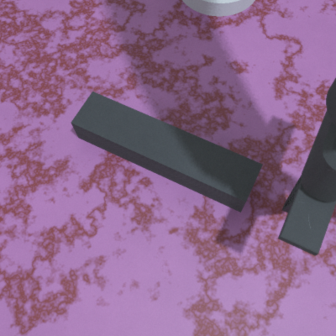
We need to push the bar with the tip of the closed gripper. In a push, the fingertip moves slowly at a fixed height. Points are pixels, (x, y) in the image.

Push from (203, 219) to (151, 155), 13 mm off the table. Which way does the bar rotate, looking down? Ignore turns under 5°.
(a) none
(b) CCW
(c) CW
a
